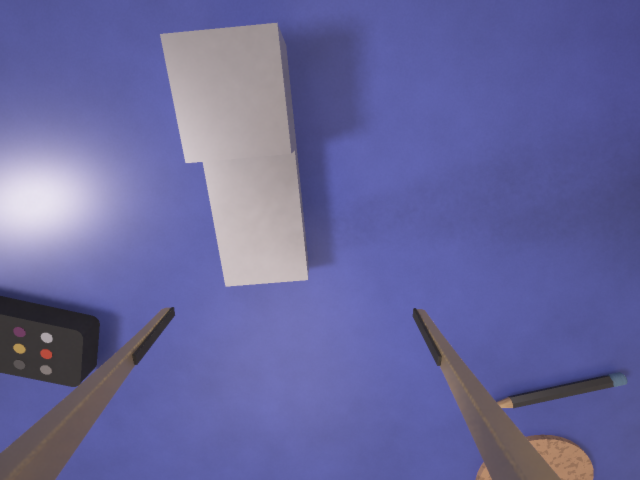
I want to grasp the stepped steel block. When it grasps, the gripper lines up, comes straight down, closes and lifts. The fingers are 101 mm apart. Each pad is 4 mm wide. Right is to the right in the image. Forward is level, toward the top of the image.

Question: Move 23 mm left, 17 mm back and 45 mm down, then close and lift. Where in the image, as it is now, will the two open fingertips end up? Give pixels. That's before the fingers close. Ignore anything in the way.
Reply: [168, 297] and [348, 298]

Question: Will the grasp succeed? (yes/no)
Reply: no

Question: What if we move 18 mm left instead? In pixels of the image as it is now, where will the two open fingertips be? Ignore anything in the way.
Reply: [131, 311] and [369, 312]

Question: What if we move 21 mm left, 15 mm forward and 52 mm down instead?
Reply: [170, 240] and [353, 241]
